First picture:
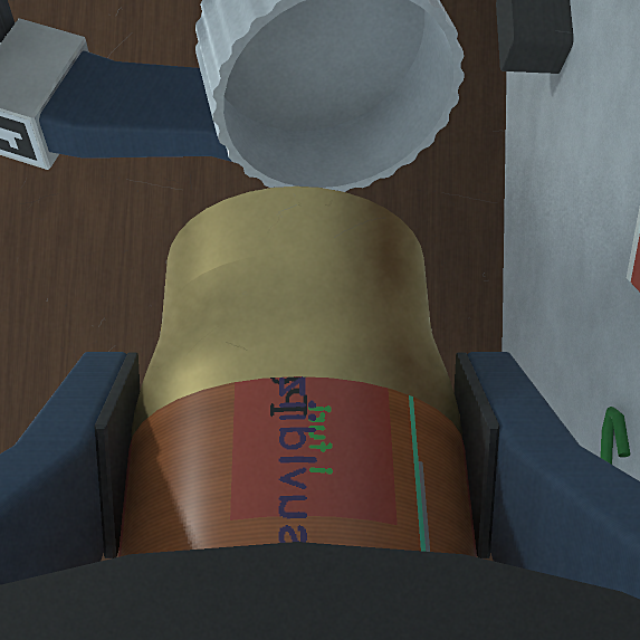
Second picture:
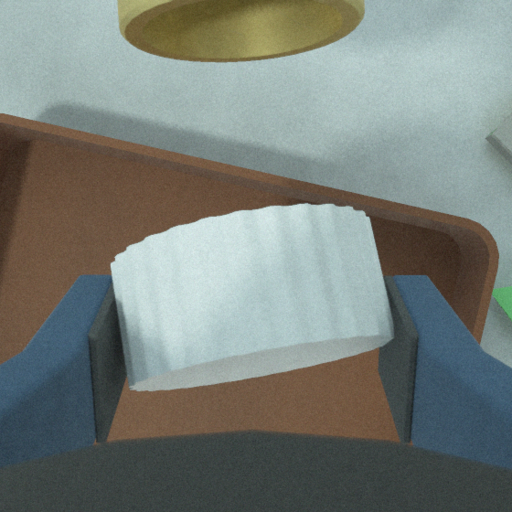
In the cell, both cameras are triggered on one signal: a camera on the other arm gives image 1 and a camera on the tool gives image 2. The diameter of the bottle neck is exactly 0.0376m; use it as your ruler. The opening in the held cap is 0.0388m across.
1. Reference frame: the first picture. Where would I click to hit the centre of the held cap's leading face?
(340, 97)

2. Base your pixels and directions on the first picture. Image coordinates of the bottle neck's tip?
(295, 268)

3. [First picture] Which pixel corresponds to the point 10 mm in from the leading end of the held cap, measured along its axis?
(326, 62)

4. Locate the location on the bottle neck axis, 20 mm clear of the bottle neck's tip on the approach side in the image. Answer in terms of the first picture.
(295, 167)

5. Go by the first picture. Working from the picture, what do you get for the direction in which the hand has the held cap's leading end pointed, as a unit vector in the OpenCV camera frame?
[0.21, 0.74, -0.64]

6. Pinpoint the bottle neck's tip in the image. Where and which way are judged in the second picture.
(242, 30)

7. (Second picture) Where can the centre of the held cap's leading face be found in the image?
(241, 247)

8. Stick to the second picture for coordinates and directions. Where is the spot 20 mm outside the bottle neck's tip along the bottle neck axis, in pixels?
(251, 159)

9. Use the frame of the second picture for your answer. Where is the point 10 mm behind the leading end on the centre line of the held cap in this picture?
(252, 307)

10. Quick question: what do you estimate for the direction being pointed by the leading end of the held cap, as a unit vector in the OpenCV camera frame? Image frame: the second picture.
[-0.18, -0.96, 0.22]

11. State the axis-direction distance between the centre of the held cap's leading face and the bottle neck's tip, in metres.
0.0332 m

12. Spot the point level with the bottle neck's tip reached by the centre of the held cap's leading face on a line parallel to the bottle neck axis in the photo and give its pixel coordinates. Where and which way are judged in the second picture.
(227, 45)

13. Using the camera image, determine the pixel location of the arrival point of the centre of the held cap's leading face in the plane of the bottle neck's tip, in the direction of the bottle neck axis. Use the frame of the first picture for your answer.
(347, 257)

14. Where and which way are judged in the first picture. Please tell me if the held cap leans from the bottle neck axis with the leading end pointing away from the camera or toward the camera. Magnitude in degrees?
Toward, 6°

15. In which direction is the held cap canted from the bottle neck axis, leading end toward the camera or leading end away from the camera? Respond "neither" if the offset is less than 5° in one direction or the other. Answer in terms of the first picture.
Toward

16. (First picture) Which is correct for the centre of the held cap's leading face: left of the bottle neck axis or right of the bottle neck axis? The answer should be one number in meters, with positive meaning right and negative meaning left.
+0.0076

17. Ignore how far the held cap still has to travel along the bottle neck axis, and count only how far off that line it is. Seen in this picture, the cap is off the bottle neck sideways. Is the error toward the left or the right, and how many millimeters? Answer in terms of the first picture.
Toward the right, 7.6 mm

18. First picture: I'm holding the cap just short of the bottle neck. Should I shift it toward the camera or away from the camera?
I should shift it away from the camera.

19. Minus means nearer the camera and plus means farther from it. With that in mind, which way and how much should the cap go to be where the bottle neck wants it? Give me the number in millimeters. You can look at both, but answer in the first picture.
+2.2 mm

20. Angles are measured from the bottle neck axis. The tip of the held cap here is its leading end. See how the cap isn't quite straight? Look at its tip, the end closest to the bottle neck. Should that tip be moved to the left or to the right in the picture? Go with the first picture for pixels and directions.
Left

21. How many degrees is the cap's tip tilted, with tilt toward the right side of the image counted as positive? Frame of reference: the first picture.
12°

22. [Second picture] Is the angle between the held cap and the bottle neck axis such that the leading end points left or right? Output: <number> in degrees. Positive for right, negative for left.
-7

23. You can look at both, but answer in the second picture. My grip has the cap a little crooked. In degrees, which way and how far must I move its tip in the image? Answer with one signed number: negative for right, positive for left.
-7°
